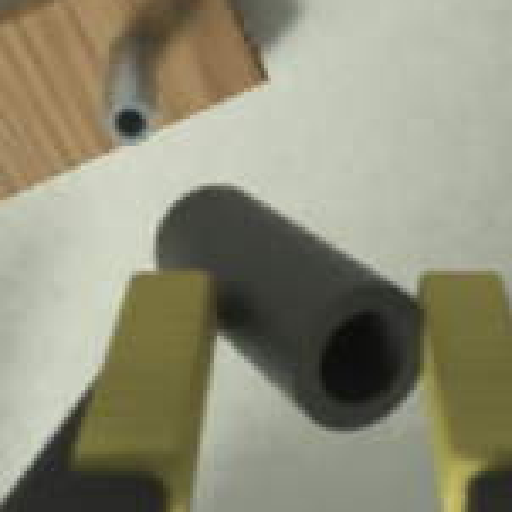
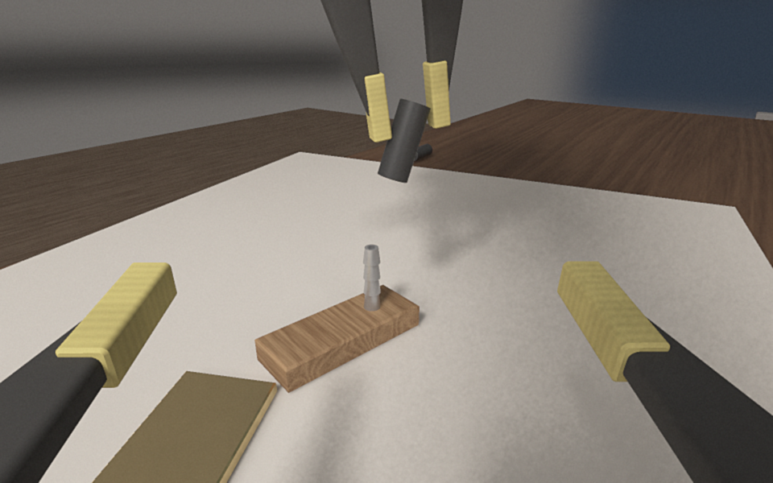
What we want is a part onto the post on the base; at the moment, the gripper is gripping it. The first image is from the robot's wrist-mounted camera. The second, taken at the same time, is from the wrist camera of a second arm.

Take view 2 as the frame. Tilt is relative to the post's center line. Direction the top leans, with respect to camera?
Away from the camera.
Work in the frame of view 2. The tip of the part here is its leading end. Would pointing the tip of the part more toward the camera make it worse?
Yes
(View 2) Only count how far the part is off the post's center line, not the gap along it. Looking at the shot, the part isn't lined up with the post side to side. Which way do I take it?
Left
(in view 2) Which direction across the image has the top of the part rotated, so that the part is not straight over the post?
Right
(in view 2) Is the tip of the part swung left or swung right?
It's swung left.
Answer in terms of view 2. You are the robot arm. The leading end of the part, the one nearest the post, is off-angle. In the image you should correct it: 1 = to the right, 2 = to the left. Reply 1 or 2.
1
